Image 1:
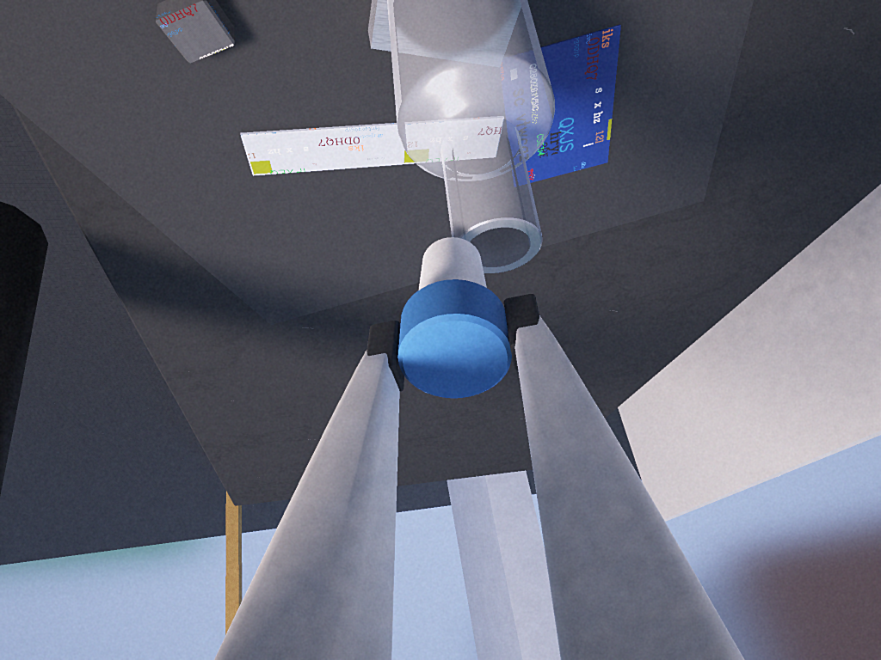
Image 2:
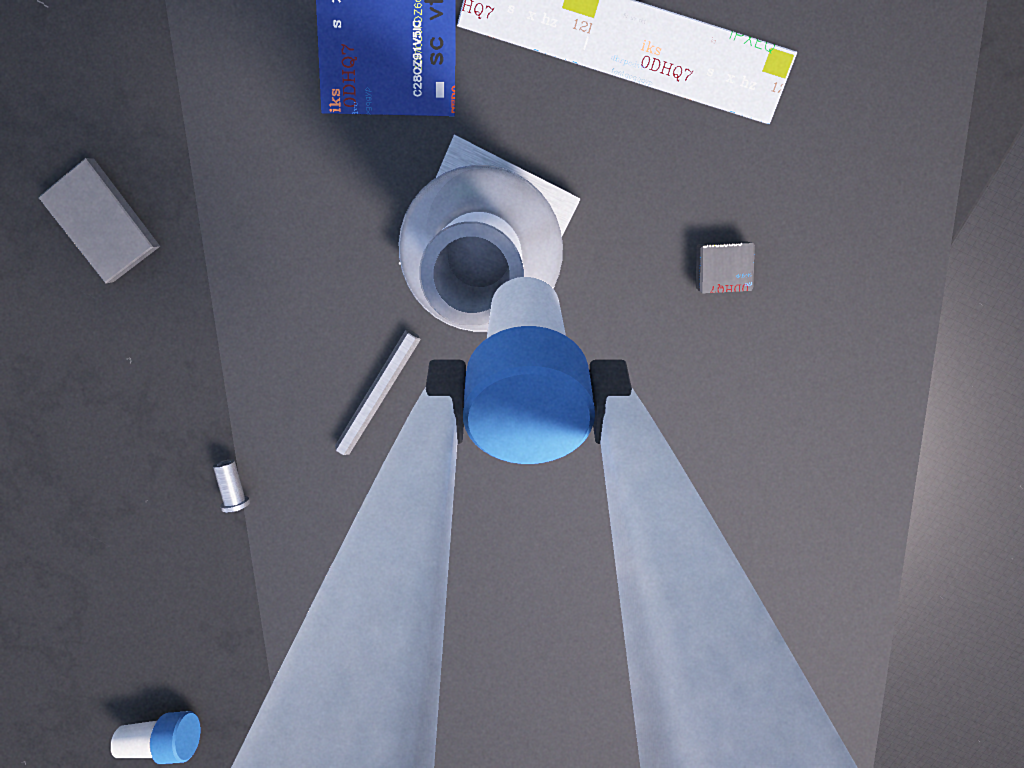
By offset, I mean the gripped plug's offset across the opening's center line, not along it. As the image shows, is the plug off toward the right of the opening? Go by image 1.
No
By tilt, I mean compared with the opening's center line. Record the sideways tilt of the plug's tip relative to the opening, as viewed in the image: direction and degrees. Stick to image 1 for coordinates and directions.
Right, 1.8°
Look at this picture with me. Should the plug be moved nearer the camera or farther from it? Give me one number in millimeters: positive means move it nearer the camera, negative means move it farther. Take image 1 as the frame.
-5 mm
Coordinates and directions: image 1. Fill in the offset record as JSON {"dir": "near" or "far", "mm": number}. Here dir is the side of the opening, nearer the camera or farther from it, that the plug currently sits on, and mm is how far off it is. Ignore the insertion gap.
{"dir": "near", "mm": 5}
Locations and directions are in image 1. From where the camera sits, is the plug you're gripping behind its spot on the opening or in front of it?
In front
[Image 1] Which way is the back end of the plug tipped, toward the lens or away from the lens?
Toward the lens
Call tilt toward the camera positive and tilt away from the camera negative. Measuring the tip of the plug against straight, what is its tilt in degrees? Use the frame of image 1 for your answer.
-21.8°
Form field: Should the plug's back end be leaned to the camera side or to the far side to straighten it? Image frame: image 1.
The back end should be leaned 21.8° to the far side.
